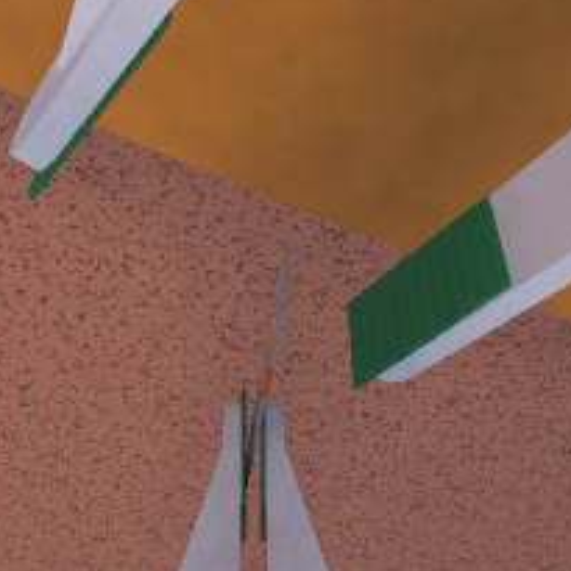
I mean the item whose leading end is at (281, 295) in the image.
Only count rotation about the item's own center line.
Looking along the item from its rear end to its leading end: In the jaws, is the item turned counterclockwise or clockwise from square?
Counterclockwise
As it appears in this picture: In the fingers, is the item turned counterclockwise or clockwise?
Clockwise
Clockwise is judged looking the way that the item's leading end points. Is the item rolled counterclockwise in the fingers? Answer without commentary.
Yes
